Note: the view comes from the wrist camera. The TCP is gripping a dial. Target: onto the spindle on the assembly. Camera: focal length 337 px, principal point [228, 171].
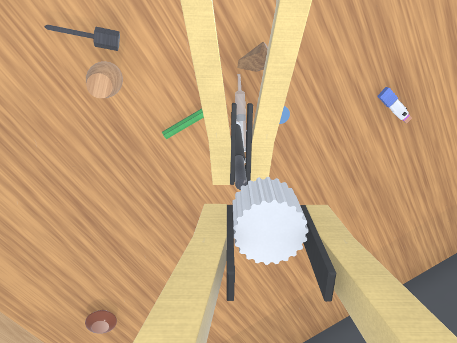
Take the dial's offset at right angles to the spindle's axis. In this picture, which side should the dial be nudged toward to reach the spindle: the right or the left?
It should be nudged toward the left.
